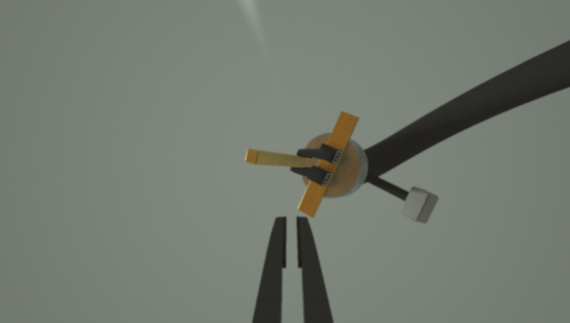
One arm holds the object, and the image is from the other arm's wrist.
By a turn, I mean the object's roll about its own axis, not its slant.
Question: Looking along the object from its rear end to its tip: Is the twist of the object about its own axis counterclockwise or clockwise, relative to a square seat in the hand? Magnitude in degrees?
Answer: clockwise, 10°
